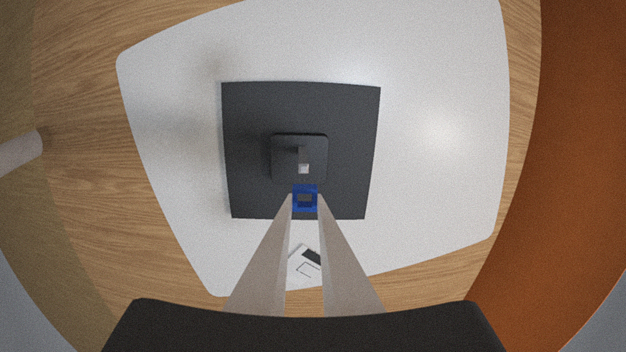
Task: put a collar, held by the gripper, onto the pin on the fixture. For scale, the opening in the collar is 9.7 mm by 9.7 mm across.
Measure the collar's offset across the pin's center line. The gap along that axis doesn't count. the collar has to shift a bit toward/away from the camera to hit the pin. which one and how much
toward, 2.1 mm
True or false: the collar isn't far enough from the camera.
False
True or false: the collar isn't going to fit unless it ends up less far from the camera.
True
